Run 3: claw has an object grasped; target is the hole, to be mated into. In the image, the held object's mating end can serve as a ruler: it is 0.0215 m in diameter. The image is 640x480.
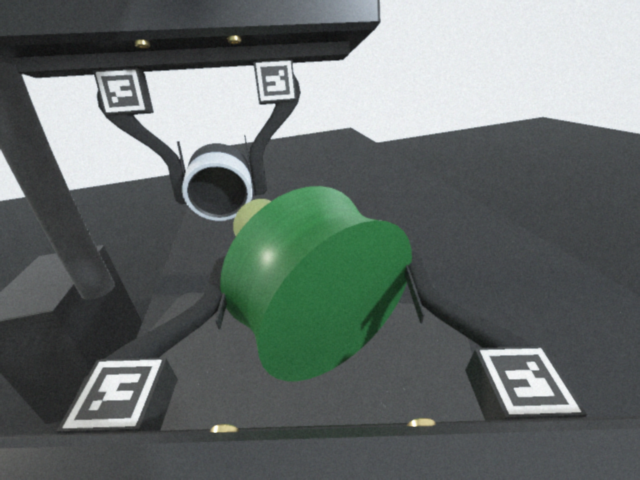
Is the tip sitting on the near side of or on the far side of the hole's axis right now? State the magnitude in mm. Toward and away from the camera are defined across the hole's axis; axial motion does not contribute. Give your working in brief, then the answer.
Tip at (256, 221), hole at (218, 193)
Gap along the axis ≈ 15.1 mm
Pushed straight in, it lands at (254, 203)
Its miss has a component of 9.8 px to the far side
Scale that way ≈ 1.94 px/mm
Offset = 9.8 / 1.94 = 5.1 mm
Final answer: 5.1 mm to the far side
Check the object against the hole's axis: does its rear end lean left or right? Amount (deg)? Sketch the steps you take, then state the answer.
Tip at (256, 221)
50 mm back along its center line: (324, 287)
If it were straight, that would be at (265, 310)
The difference has a component of 60.1 px right
At about 3.13 px/mm, that's 60.1 / 3.13 = 19.2 mm
Its rear end leans asin(19.2 / 50) = 23° that way, so its tip points left
Final answer: 23° right
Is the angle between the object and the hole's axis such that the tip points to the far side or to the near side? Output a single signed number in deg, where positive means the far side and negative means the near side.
5
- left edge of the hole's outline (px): (189, 192)
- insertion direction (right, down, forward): [-0.21, -0.59, 0.78]
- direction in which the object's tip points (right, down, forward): [-0.58, -0.47, 0.67]
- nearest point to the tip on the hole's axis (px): (216, 211)
